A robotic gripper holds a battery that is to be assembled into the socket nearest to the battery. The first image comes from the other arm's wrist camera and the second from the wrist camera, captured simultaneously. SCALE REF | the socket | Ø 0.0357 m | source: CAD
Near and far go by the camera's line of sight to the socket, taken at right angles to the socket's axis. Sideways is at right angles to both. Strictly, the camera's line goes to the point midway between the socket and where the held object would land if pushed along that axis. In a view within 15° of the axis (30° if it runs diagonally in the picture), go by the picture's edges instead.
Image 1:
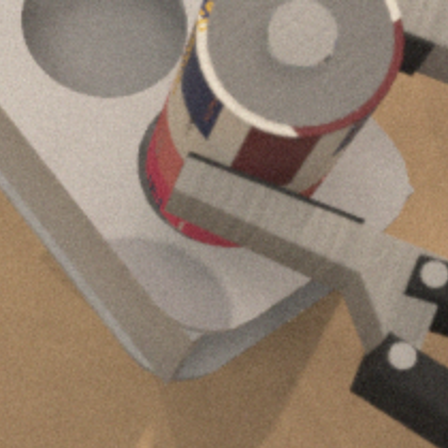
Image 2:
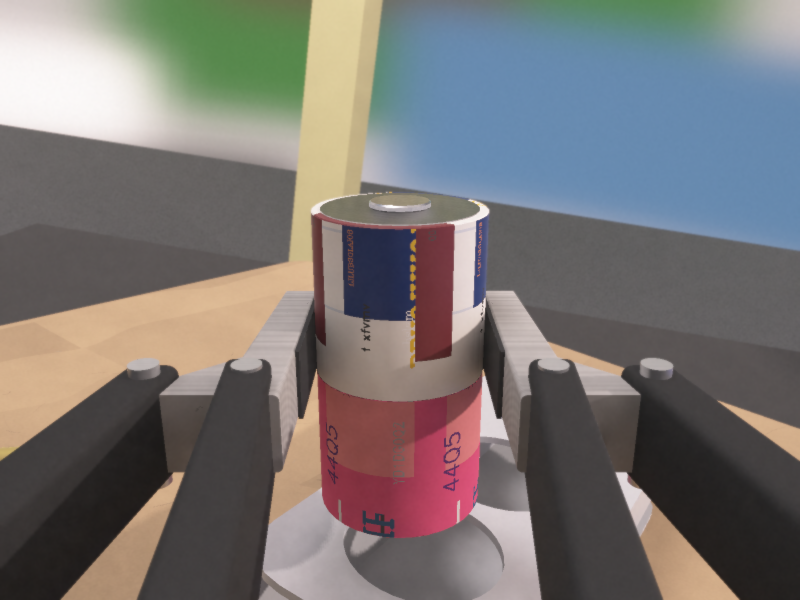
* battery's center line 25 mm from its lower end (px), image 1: [254, 120]
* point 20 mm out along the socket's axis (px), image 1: [246, 120]
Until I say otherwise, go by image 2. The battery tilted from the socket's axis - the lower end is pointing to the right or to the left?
right
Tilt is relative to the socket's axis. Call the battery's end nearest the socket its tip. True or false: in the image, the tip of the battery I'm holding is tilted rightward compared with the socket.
True
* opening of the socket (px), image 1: [222, 167]
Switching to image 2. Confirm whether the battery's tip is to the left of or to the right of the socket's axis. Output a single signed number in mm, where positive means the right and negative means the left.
-7.1
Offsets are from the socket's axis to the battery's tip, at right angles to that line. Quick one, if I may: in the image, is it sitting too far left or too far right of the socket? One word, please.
left
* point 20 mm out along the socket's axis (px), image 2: [437, 467]
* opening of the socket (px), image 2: [423, 545]
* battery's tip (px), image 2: [399, 490]
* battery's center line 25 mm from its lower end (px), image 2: [399, 383]
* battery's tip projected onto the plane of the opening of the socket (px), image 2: [391, 543]
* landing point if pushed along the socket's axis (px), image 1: [213, 197]
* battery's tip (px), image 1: [229, 167]
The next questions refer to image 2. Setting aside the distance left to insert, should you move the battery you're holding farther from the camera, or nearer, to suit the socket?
Farther
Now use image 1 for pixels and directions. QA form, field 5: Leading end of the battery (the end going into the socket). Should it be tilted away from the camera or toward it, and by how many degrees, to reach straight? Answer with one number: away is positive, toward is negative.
-8°
